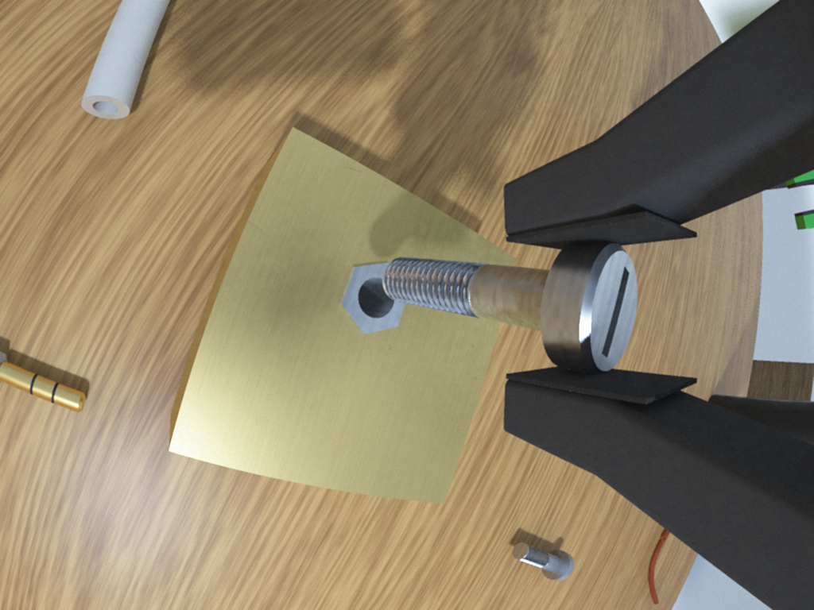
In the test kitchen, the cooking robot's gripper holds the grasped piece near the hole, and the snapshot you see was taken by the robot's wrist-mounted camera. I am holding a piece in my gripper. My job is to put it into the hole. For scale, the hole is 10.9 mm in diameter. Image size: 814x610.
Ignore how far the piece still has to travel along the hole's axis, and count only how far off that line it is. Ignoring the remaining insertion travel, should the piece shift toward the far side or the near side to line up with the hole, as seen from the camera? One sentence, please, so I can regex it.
It should shift toward the far side.
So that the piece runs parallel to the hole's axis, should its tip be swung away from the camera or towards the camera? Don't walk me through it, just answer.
Away
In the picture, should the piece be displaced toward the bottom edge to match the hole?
Yes
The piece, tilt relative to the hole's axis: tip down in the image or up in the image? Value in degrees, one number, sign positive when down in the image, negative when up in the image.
-8.6
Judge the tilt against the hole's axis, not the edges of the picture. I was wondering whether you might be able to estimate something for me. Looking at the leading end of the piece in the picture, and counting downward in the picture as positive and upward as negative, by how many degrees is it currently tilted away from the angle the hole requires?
-8.6°
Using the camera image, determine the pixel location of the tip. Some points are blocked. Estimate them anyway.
(399, 279)
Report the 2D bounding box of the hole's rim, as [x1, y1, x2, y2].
[358, 277, 394, 318]
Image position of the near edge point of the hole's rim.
(358, 299)
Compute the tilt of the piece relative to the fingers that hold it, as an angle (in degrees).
12.3°
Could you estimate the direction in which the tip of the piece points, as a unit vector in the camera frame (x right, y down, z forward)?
[-0.62, -0.14, 0.77]
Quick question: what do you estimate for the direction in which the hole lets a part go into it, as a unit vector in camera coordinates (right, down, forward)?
[-0.52, 0.00, 0.85]
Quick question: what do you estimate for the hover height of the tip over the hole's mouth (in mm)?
18.3 mm
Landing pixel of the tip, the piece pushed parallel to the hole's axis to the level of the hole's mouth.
(363, 283)
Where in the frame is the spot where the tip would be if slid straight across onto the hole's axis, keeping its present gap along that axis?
(413, 296)
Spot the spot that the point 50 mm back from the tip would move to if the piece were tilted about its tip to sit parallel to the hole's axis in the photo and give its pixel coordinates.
(598, 257)
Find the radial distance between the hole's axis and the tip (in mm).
5.3 mm
